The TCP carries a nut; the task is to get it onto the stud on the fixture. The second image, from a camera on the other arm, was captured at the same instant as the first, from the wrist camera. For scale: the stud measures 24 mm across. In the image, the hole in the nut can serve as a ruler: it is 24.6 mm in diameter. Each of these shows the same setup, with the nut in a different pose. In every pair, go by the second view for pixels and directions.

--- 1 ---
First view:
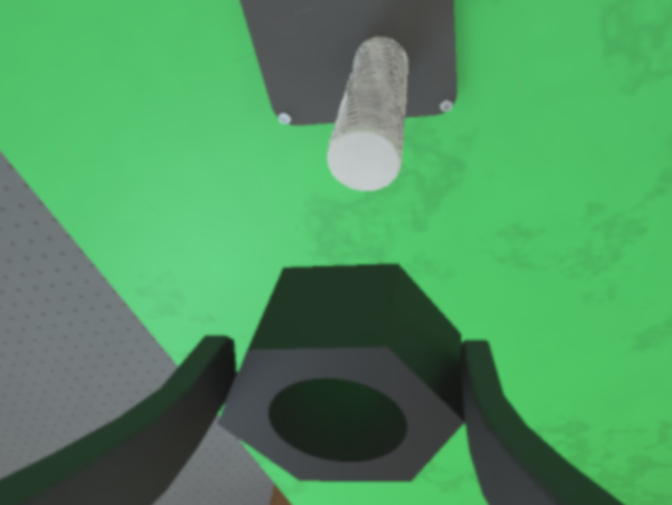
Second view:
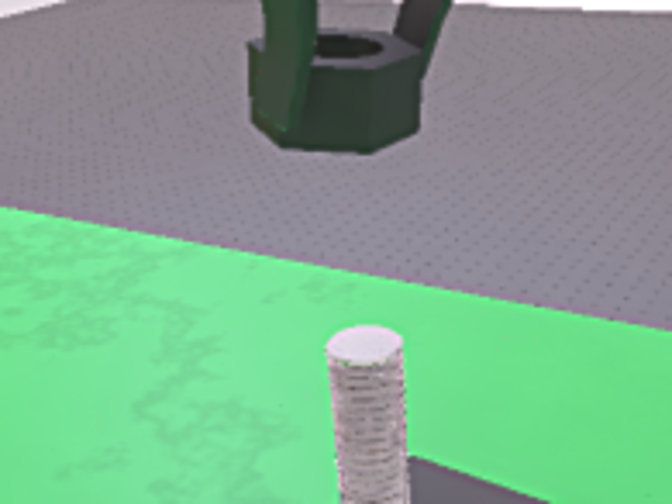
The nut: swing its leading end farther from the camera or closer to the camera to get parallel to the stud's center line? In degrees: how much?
2° closer
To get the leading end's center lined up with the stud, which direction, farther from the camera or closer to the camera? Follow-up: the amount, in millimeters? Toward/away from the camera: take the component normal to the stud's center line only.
2 mm farther
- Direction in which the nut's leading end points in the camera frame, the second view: [-0.03, 0.82, 0.57]

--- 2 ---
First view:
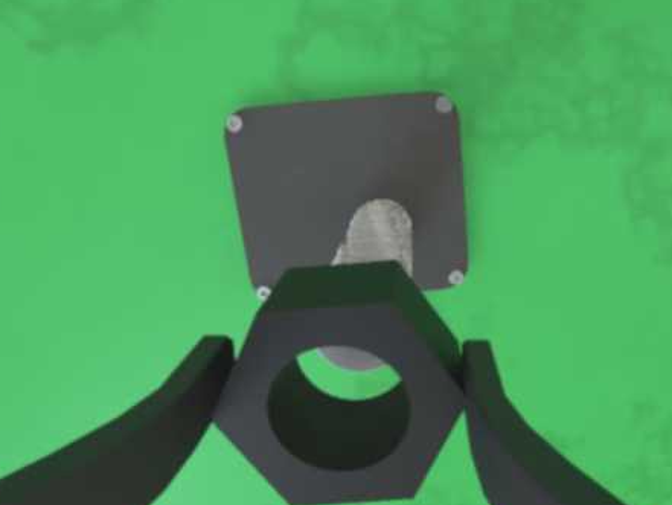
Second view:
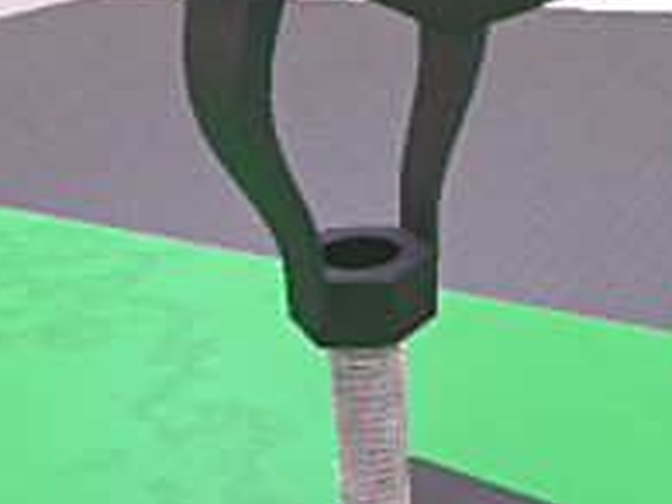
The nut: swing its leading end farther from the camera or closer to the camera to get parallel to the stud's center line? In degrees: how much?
0°
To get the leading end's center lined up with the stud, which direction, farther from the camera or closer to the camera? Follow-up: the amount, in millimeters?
0 mm
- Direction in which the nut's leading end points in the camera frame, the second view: [0.06, 0.83, 0.55]

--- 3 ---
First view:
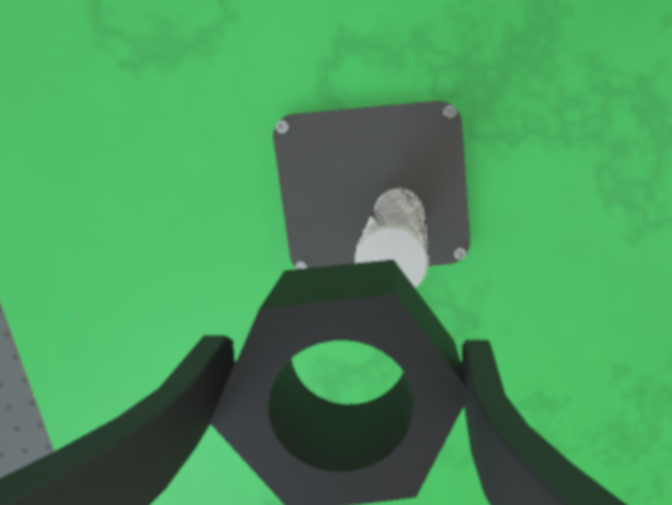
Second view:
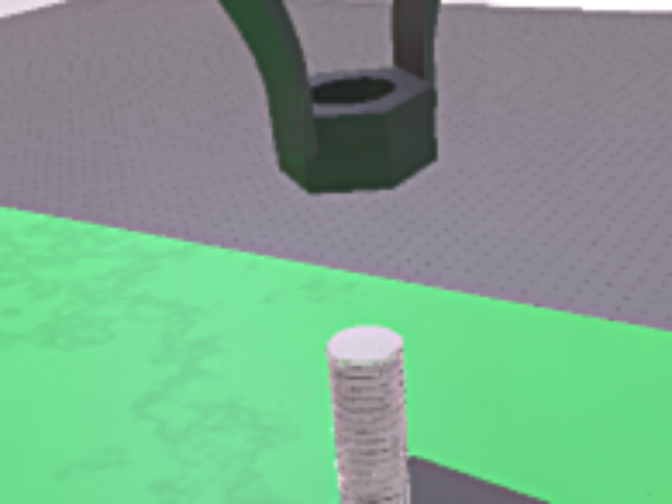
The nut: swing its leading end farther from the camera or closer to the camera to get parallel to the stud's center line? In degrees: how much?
2° closer
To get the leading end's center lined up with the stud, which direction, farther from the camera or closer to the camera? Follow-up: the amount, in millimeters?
7 mm closer
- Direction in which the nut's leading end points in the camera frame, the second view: [0.10, 0.81, 0.58]
